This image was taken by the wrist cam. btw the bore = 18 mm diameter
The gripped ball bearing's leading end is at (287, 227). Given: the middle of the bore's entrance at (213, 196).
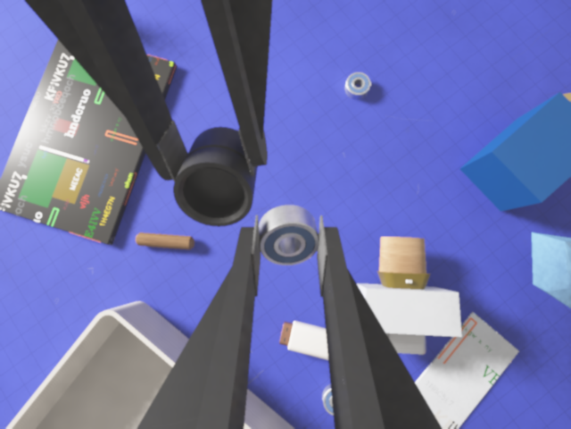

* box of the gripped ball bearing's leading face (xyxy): [258, 205, 315, 247]
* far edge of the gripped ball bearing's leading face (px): (282, 247)
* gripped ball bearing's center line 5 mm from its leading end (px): (288, 239)
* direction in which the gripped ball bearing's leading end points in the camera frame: [-0.09, -0.63, 0.77]
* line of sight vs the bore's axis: 38 deg
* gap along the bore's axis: 3.3 mm
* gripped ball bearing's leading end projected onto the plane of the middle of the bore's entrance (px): (287, 220)
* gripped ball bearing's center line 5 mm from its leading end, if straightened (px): (287, 239)

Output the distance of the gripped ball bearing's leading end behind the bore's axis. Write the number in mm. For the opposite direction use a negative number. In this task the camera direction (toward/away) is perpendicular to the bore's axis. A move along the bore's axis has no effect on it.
+5.0

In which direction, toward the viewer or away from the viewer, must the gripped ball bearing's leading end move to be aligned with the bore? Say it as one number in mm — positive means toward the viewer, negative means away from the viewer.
+5.0

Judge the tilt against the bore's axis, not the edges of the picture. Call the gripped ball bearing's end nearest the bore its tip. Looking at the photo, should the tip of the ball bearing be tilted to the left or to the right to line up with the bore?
To the right.

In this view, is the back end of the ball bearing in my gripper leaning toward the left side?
No
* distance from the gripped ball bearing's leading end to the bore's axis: 23.3 mm
